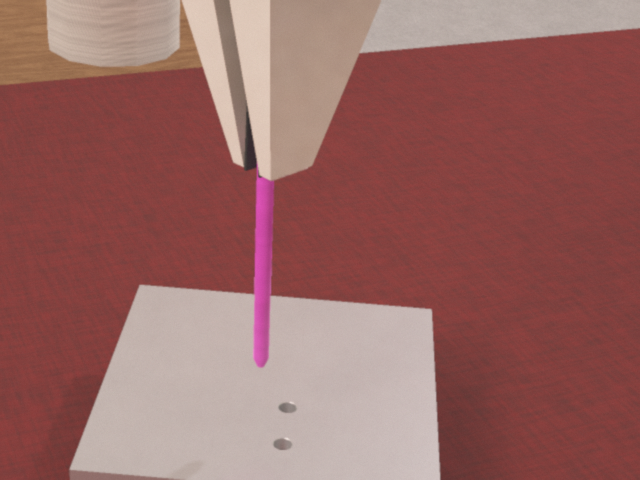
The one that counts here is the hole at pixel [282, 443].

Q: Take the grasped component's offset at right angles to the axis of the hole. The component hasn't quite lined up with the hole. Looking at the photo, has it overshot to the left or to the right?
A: It has overshot to the left.

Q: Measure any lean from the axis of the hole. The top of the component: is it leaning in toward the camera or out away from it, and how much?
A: In toward the camera, 2 degrees

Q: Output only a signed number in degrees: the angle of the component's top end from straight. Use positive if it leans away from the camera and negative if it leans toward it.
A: -2

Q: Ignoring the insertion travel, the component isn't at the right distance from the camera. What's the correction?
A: Bring it closer to the camera.

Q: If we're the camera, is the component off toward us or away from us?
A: away from us
